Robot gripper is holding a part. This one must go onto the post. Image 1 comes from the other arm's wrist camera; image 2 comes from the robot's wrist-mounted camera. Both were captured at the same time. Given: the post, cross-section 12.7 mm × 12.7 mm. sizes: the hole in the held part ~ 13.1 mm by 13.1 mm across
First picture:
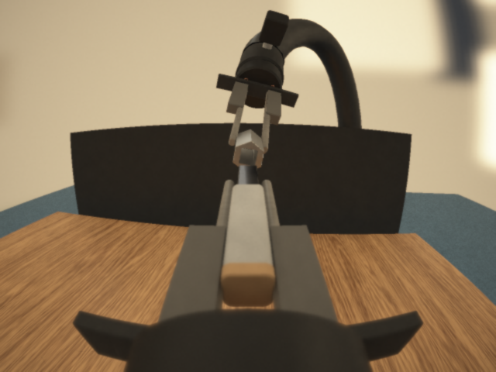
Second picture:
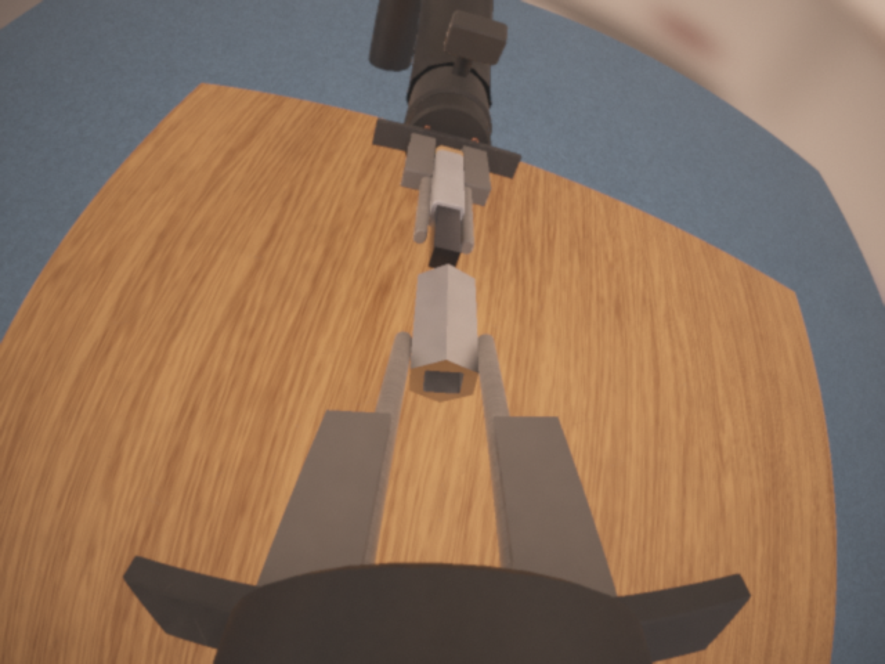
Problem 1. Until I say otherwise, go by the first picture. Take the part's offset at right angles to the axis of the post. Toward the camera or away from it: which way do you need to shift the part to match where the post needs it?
Away

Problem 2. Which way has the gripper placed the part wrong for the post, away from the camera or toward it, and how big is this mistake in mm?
Toward the camera, 4.6 mm.

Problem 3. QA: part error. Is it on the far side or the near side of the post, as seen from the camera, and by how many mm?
Near side, 4.6 mm
